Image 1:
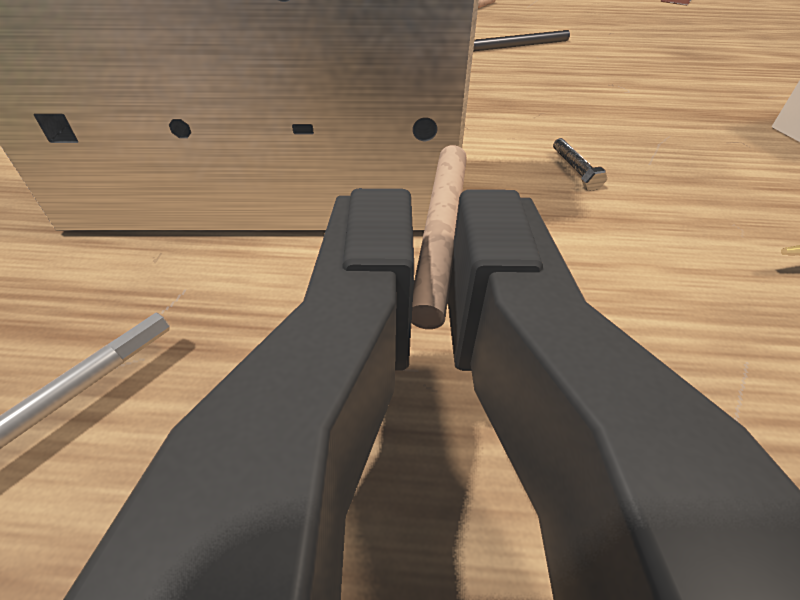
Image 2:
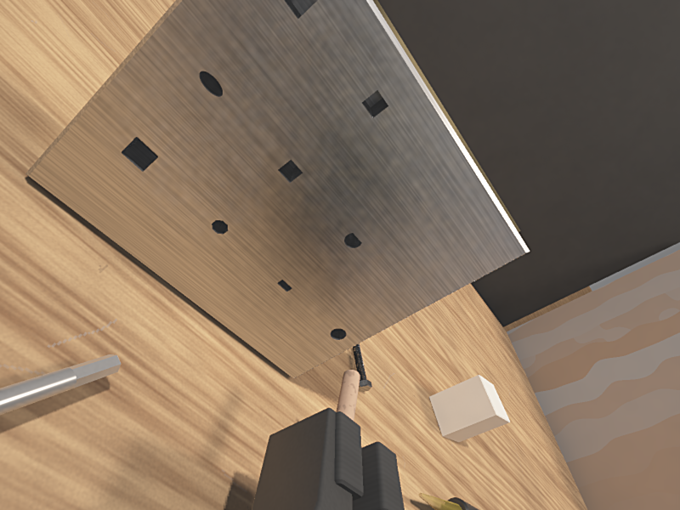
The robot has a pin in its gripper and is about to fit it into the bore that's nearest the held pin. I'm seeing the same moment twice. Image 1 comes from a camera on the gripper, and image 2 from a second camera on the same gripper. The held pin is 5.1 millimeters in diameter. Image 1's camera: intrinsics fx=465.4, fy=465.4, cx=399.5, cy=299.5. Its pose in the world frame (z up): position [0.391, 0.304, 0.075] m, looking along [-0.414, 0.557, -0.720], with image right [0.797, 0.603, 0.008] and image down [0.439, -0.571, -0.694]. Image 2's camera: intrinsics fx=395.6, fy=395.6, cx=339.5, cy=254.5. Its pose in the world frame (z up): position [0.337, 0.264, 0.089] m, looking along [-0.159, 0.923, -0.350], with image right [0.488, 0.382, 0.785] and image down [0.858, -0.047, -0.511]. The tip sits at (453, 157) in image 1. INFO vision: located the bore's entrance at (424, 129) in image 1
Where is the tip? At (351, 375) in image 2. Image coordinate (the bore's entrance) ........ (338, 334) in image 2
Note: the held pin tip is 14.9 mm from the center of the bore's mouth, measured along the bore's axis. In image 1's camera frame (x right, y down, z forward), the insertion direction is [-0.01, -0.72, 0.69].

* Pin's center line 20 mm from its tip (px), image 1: (441, 225)
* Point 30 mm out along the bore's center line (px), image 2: (337, 415)
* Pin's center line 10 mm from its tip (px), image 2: (347, 402)
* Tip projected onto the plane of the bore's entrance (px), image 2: (350, 339)
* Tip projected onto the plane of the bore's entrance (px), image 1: (446, 121)
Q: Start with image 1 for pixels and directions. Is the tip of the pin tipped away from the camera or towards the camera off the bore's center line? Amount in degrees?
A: 1° towards
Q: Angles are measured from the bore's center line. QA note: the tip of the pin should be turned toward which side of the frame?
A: Left
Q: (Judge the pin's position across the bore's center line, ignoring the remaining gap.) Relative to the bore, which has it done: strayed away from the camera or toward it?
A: toward
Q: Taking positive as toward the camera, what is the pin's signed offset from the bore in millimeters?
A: +1 mm
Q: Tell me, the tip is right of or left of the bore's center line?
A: Right
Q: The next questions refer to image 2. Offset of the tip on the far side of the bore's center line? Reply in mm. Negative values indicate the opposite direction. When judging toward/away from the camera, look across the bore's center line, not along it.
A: 3
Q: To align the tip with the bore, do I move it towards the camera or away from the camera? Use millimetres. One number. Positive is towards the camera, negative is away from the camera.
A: 3
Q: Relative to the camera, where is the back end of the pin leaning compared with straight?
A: Toward the camera
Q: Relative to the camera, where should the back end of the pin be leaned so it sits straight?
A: Away from the camera
